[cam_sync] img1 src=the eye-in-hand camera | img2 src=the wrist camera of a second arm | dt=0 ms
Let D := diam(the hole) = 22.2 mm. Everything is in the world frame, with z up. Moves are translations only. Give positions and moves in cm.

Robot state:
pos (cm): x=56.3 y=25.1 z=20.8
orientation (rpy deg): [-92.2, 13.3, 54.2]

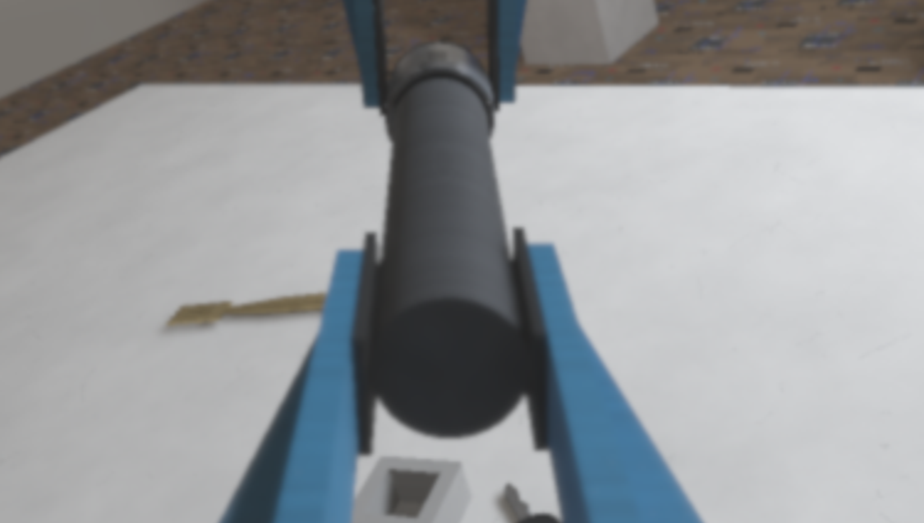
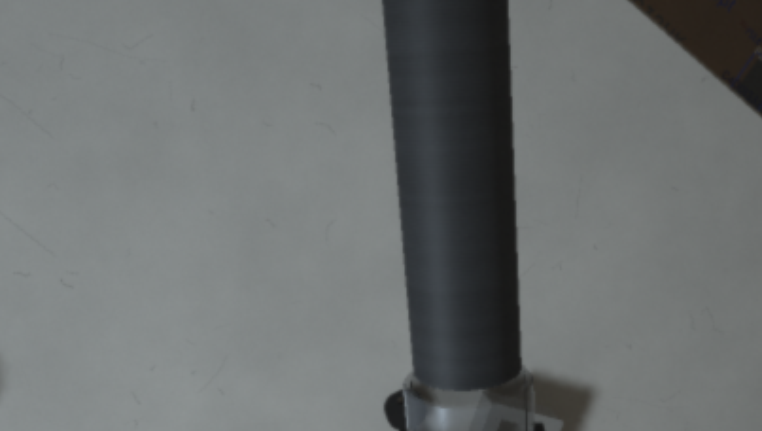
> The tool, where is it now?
x=56.3 y=25.1 z=20.8
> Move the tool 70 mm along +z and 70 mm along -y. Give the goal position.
x=56.3 y=18.1 z=27.8
